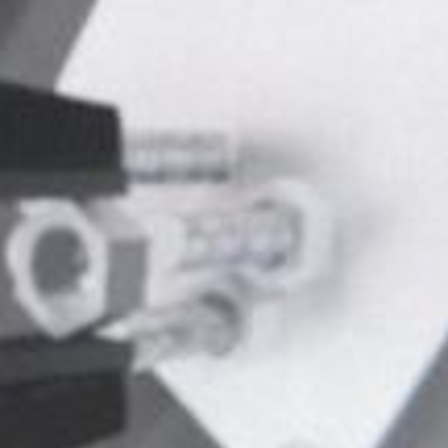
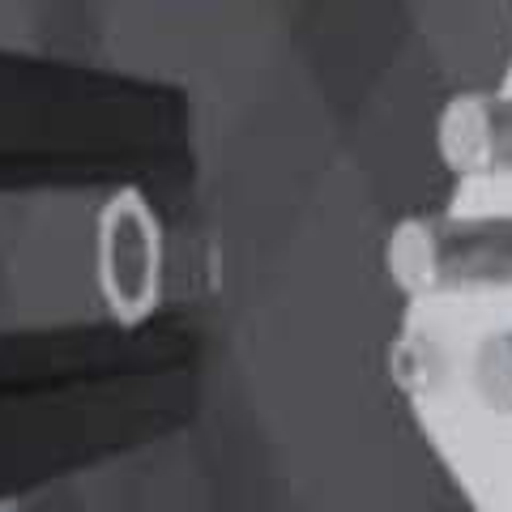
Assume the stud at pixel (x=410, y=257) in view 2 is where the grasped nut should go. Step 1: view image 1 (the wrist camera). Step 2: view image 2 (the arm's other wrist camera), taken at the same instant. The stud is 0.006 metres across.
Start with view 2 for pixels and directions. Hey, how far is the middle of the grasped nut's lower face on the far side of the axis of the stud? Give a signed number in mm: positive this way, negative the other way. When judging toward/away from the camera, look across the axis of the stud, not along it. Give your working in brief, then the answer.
View 2: leading end at (189, 253), stud at (410, 257)
View 1: leading end at (107, 263), stud at (157, 243)
Let g be the gap along the axis, d the offset away from view 2's camera, and s the offset downward in view 2
s ≈ -1.4 mm
In view 2 it looks 16.9 mm out along the axis: 0.82 g + 0.58 d = 16.9
In view 1 it looks 4.1 mm out along the axis: 0.69 g - 0.73 d = 4.1
Solving: g = 14.7 mm, d = 8.3 mm
=> 8.3

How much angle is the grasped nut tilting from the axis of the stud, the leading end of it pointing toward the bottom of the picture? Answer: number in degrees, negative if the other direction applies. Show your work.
Leading end at (189, 253)
10 mm back along its center line: (66, 260)
If it were straight, that would be at (66, 260)
The difference has a component of 0.0 px toward the top of the picture
At about 13.7 px/mm, that's 0.0 / 13.7 = 0.0 mm
Its back end leans asin(0.0 / 10) = 0° that way
=> 0

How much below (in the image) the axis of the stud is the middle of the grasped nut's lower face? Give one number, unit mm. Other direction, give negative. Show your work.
Leading end at (189, 253), stud at (410, 257)
Gap along the axis ≈ 14.8 mm
Pushed straight on, it lands at (351, 243)
Its miss has a component of 16.9 px toward the top of the picture
Scale that way ≈ 12.43 px/mm
Offset = 16.9 / 12.43 = 1.4 mm
=> -1.4
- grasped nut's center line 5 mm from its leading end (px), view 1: (61, 268)
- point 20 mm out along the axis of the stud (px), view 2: (178, 272)
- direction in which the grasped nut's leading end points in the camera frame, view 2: [0.81, -0.02, 0.59]
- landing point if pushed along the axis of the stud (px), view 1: (227, 253)
